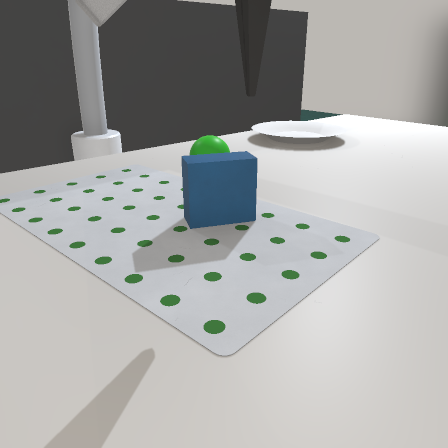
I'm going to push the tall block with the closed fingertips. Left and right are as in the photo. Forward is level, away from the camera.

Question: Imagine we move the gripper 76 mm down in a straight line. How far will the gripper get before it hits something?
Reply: All the way
